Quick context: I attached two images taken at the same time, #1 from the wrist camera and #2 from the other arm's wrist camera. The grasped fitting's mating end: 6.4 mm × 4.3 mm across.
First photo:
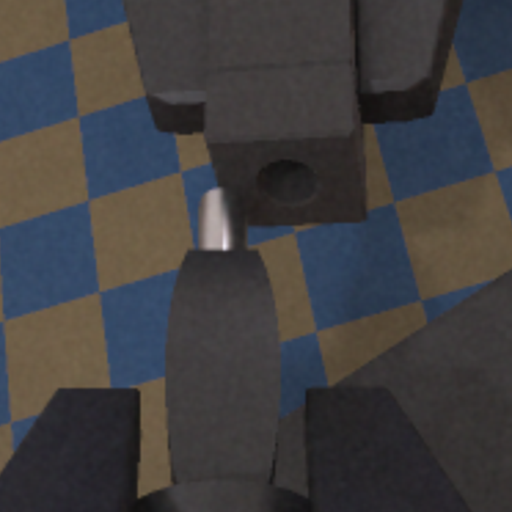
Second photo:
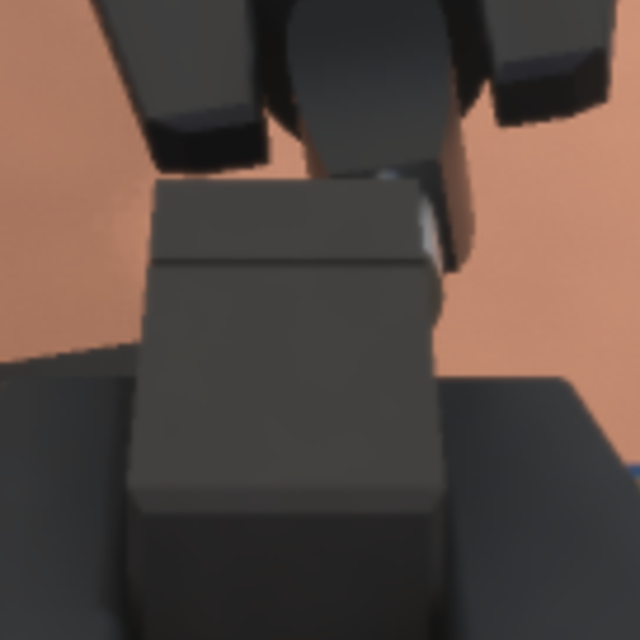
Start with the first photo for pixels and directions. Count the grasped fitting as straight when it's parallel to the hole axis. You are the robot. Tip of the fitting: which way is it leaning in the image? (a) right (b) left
b
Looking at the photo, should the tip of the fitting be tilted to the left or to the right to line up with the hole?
To the right.
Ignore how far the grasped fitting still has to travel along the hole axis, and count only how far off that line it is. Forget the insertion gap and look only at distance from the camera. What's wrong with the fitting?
Too far from the camera.
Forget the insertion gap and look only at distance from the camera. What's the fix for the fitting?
Move it toward the camera.
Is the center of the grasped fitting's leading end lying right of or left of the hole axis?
left
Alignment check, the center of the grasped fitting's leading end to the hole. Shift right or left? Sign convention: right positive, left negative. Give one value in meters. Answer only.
0.0059
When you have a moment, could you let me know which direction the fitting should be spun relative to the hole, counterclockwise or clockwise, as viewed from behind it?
Counterclockwise
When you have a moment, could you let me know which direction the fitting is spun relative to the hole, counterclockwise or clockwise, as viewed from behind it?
Clockwise
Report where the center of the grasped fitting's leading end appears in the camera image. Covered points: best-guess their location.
(222, 205)
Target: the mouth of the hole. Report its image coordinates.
(288, 184)
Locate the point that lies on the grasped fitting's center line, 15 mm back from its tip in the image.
(222, 366)
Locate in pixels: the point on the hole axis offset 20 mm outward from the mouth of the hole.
(287, 401)
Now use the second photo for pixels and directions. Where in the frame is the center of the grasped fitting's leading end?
(403, 291)
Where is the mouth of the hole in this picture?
(286, 308)
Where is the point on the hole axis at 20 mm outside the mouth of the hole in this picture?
(286, 102)
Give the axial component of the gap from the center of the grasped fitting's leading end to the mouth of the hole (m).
0.0017 m
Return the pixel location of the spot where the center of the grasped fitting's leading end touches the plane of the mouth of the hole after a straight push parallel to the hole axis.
(404, 311)
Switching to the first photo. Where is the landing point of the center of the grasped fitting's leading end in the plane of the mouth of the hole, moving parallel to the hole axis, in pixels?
(223, 188)
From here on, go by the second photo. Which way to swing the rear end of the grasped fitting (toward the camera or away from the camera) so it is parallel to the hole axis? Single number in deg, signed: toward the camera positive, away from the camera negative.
1
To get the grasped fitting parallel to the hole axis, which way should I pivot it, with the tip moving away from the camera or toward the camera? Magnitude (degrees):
away, 1 degree
